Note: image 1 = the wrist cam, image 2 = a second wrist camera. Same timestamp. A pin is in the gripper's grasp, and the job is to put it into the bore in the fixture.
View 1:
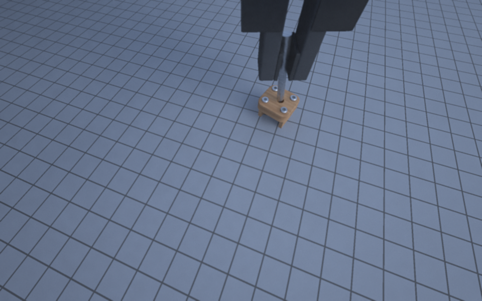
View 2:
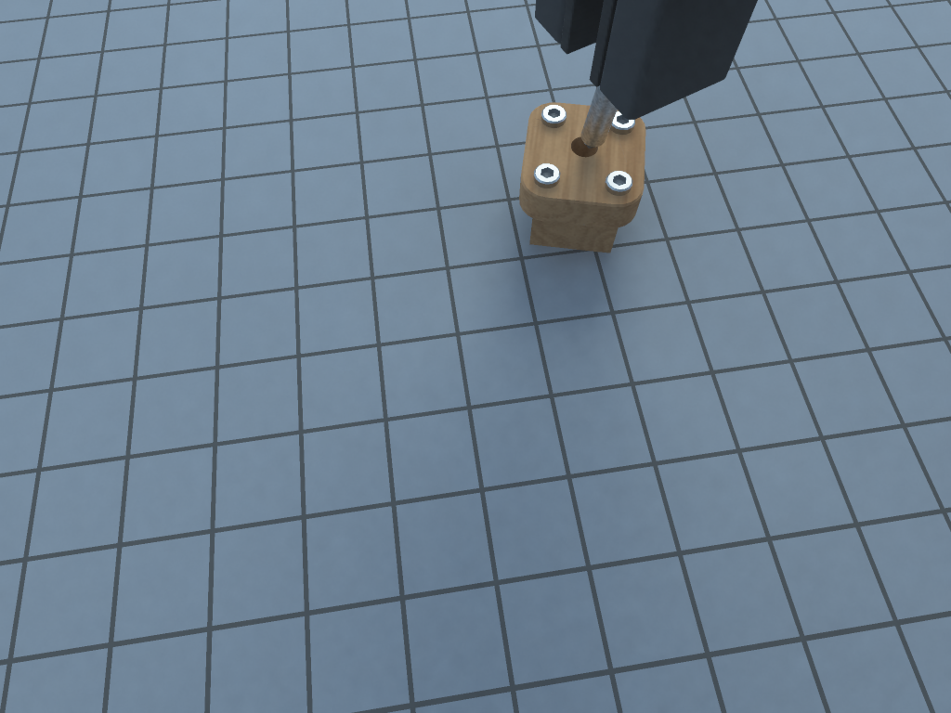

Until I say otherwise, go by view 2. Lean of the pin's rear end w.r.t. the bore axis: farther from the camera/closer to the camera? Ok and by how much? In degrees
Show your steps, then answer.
If it were straight, the pin would be seen about 44° from end-on
It's seen about 40° from end-on
Its rear end leans 44 - 40 = 4° closer to the camera, so its tip points farther from the camera
=> 4° closer
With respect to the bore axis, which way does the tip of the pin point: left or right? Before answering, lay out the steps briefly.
Tip at [589, 146]
10 mm back along its center line: [601, 114]
If it were straight, that would be at [597, 110]
The difference has a component of 4.8 px right
At about 4.95 px/mm, that's 4.8 / 4.95 = 1.0 mm
Its rear end leans asin(1.0 / 10) = 6° that way, so its tip points left
=> Left
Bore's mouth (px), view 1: [280, 100]
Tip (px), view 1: [279, 101]
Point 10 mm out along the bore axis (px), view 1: [283, 91]
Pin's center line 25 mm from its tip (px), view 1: [282, 75]
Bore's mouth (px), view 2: [584, 146]
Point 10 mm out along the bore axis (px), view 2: [591, 111]
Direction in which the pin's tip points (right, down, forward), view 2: [-0.07, 0.34, 0.94]
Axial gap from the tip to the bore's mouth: 0.2 mm
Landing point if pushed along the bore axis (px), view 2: [589, 146]
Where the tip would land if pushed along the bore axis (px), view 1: [279, 101]
